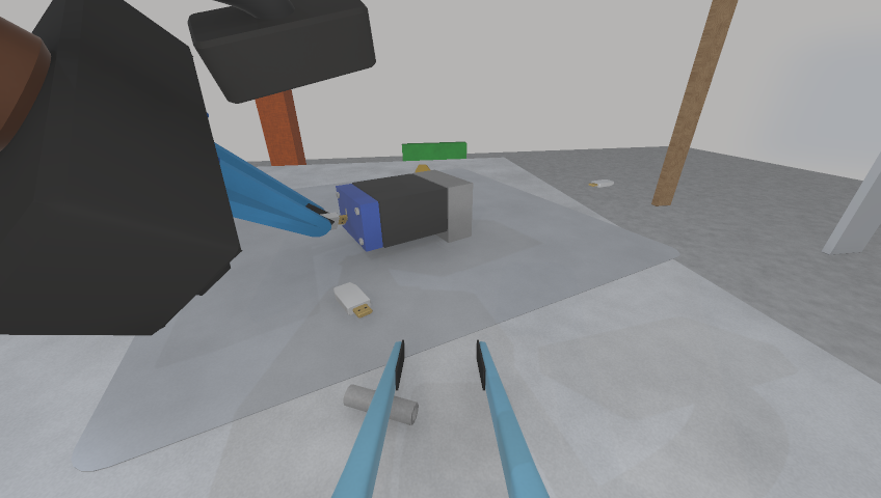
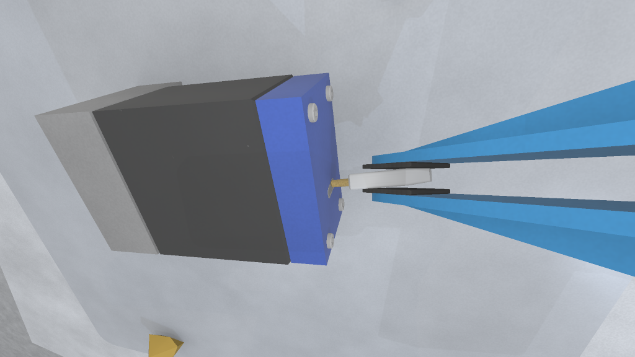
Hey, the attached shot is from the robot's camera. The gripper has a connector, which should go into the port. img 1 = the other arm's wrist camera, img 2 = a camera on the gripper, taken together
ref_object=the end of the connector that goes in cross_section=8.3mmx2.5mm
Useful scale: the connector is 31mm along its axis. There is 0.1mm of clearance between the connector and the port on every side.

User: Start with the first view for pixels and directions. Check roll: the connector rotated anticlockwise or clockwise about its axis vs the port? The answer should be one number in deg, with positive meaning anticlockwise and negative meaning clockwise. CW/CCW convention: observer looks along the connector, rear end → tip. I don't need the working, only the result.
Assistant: -28
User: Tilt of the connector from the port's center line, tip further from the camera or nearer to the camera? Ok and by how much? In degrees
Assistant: Further, 10°
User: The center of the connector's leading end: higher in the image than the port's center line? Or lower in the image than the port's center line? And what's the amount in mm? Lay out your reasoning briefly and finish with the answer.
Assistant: Tip at (346, 219), port at (346, 214)
Gap along the axis ≈ 0.8 mm
Pushed straight in, it lands at (347, 218)
Its miss has a component of 4.2 px toward the bottom of the picture
Scale that way ≈ 1.4 px/mm
Offset = 4.2 / 1.4 = 3.0 mm
Answer: Lower, 3.0 mm
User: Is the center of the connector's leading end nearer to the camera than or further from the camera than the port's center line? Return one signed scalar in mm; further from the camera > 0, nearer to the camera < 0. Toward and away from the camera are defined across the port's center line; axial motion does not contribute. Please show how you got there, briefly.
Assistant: The first view: tip at (346, 219), port at (346, 214)
The second view: tip at (335, 183), port at (330, 187)
Let g be the gap along the axis, d the offset away from the first view's camera, and s the offset downward in the first view
s ≈ 3.0 mm
In the first view it looks 1.1 mm out along the axis: 0.97 g + 0.24 d = 1.1
In the second view it looks -1.5 mm across the axis (down is positive): 0.64 d - 0.77 s = -1.5
Solving: g = 0.8 mm, d = 1.3 mm
Answer: 1.3
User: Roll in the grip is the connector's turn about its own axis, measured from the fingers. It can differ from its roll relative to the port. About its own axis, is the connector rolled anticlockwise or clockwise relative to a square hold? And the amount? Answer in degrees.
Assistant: 0°
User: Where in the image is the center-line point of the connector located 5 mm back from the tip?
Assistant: (339, 220)
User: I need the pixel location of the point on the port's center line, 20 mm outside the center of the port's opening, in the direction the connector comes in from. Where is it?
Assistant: (318, 220)
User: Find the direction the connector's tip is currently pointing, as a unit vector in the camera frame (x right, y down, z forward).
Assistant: [0.75, -0.22, 0.62]
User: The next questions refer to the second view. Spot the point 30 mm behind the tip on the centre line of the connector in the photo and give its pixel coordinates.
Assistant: (426, 175)
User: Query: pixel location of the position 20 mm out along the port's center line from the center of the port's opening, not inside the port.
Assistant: (392, 188)
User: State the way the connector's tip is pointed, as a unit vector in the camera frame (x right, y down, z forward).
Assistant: [-0.91, 0.09, 0.41]
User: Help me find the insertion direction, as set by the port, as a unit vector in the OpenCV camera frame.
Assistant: [-0.96, 0.00, 0.27]
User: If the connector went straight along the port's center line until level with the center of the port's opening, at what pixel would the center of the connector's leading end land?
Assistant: (332, 183)
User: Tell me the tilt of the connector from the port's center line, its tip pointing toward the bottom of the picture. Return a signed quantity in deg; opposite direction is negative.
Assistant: 5
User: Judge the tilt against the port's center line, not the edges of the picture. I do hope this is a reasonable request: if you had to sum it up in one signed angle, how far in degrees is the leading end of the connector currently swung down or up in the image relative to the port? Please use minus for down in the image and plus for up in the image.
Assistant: -5°
